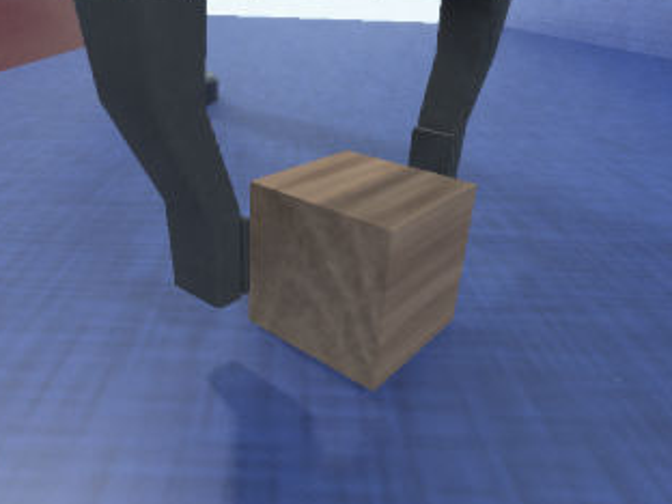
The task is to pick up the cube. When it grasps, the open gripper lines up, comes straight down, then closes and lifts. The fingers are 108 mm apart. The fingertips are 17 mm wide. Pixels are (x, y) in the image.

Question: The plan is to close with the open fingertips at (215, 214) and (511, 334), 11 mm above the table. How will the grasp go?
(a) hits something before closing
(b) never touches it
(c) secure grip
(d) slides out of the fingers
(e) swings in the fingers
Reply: c
